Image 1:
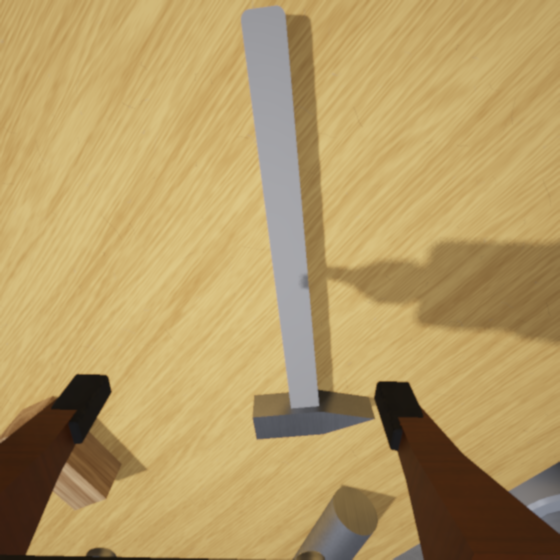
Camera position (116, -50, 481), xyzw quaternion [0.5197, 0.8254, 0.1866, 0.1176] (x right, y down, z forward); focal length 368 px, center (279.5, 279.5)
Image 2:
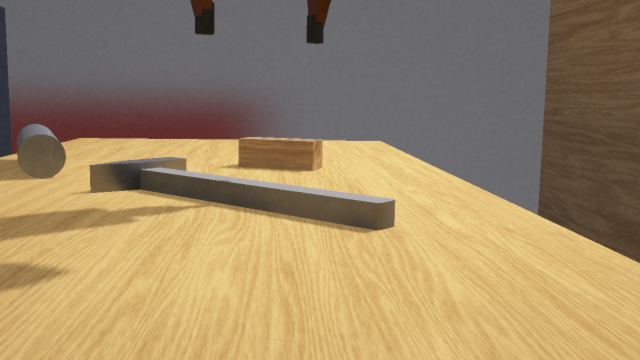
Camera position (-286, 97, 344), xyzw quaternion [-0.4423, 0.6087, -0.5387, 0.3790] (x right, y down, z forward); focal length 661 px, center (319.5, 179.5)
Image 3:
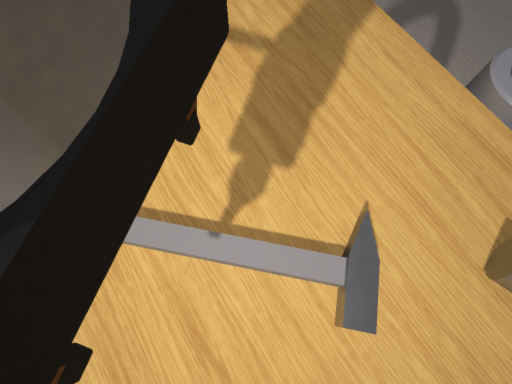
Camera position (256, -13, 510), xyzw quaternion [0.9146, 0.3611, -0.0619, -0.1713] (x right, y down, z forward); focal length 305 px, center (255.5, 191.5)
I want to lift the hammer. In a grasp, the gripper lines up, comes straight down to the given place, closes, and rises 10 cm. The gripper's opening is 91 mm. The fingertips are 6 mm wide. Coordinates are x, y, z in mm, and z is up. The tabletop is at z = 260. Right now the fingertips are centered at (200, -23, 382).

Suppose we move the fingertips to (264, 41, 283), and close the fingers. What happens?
The fingers miss it, and close on air.
